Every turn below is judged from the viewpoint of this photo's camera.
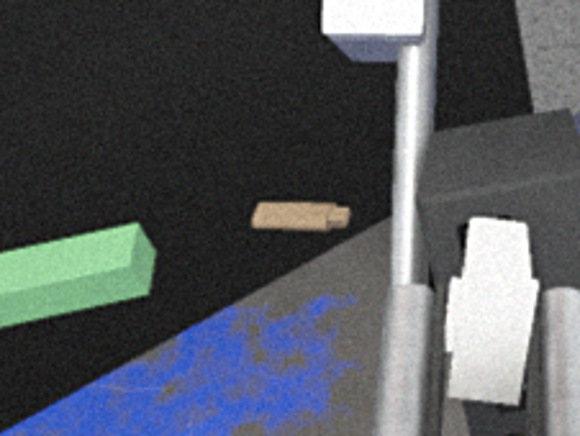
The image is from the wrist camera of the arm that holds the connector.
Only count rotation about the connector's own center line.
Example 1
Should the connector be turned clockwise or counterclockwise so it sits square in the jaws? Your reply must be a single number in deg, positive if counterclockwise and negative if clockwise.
+6
